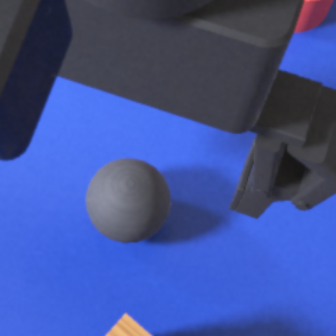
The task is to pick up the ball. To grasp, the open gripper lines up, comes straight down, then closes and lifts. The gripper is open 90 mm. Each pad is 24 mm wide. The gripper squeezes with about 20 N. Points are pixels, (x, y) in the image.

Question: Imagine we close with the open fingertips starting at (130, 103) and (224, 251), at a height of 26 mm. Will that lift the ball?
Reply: No
